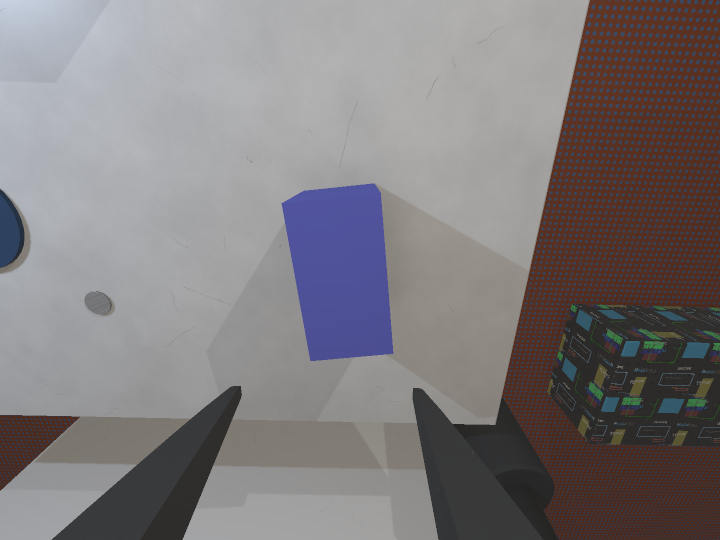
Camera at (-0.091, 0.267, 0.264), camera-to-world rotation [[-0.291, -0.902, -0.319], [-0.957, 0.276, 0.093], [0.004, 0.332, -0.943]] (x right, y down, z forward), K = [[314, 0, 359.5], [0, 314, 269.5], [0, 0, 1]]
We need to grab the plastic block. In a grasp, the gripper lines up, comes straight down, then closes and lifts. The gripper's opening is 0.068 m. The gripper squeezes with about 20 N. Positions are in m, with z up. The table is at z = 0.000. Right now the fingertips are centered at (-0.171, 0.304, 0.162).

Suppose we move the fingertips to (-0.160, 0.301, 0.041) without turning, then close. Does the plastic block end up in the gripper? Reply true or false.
true

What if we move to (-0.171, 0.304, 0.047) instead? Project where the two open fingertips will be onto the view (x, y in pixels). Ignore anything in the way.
(296, 282) and (387, 284)

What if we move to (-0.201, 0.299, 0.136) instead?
(293, 399) and (428, 400)

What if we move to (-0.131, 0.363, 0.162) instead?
(51, 343) and (234, 346)

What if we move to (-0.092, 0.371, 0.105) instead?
(96, 222) and (230, 225)

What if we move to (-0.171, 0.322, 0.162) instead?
(199, 401) and (368, 403)

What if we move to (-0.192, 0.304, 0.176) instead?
(251, 460) and (432, 462)
